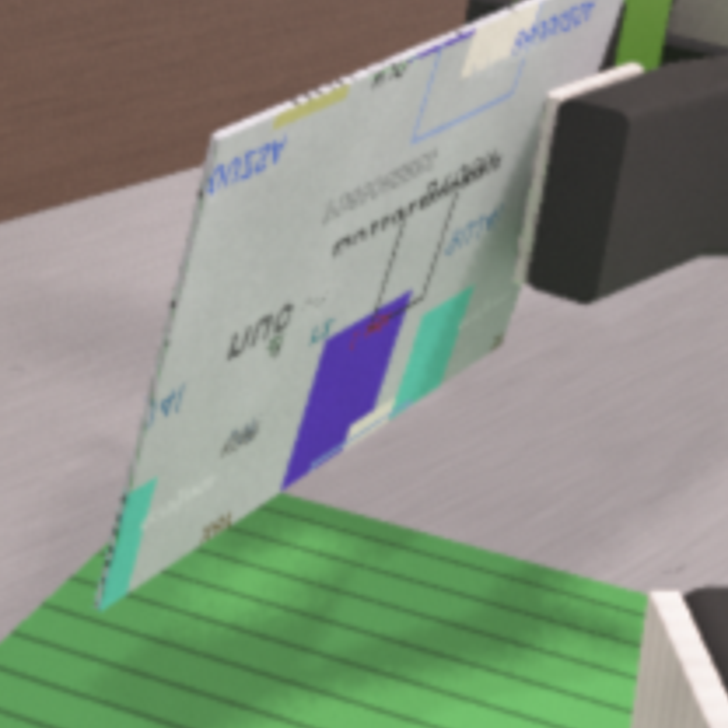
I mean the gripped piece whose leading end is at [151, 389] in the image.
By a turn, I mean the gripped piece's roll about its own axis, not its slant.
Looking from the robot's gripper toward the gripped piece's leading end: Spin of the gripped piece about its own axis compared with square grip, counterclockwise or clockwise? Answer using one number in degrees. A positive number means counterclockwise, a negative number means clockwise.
11
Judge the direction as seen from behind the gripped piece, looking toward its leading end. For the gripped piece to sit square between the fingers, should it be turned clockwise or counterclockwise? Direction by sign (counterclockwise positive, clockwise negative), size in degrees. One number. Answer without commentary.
-11
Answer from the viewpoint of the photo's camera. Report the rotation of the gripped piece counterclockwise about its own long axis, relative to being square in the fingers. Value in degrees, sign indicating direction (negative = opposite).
-11
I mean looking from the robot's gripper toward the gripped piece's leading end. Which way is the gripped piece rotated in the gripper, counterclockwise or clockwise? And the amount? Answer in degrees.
counterclockwise, 11 deg
